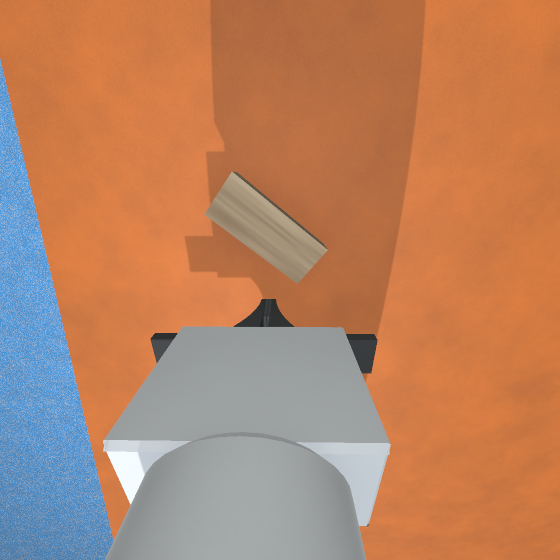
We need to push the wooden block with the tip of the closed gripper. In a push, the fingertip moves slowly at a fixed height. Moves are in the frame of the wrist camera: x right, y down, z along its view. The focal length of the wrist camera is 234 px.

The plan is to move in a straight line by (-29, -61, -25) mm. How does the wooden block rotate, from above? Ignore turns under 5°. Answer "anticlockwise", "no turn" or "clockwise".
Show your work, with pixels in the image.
The push goes from (269, 308) to (220, 213).
In the image, it goes mostly up.
The center of mass is at (268, 230).
The push's line passes left of the center of mass.
Pushing up, left of the center of mass, turns it clockwise.
Answer: clockwise

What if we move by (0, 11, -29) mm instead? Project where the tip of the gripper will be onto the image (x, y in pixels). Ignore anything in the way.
(266, 332)

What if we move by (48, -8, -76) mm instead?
(383, 312)

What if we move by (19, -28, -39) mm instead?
(300, 265)
